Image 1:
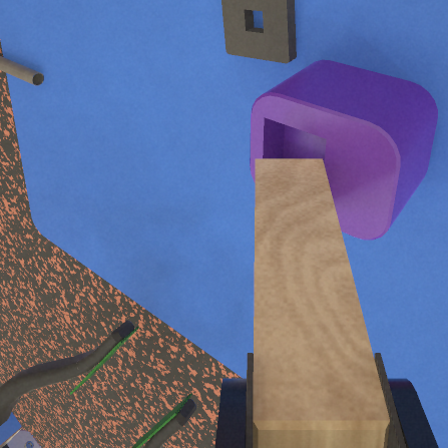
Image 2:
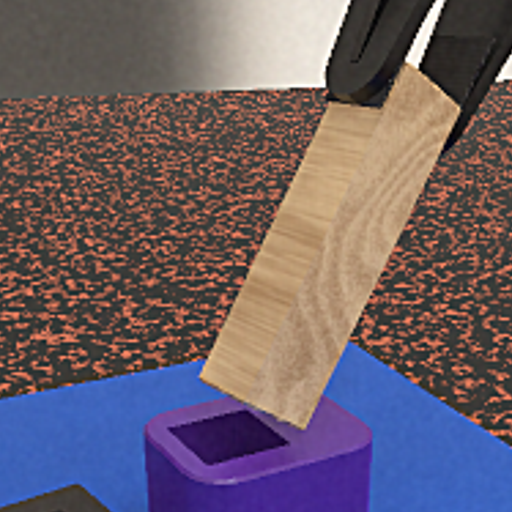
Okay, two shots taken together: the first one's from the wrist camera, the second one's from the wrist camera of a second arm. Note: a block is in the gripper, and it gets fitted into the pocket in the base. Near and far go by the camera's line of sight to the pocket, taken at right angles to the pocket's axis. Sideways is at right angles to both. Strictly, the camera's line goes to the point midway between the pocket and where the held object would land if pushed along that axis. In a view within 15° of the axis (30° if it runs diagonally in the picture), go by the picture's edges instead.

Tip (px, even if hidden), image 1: (288, 186)
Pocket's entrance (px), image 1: (292, 158)
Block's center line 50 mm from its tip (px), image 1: (300, 299)
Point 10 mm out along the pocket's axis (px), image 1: (276, 172)
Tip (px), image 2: (250, 406)
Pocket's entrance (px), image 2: (227, 436)
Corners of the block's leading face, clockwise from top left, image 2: (201, 381), (256, 407), (299, 430), (243, 404)
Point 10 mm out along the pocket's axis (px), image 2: (227, 400)
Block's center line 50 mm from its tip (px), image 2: (338, 224)
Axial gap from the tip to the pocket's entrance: 9.3 mm
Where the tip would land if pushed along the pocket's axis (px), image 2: (250, 438)
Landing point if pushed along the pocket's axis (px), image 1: (302, 173)

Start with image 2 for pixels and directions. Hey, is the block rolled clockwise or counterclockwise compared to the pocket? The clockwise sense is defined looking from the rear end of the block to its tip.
Counterclockwise

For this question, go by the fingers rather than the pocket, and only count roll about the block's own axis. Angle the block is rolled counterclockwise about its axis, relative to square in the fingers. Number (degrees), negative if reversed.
0

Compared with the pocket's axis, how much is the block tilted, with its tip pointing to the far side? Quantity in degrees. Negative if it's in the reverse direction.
-23

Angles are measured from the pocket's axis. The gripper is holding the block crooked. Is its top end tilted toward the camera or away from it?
away

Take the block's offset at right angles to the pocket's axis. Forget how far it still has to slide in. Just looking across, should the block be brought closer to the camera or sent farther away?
farther away
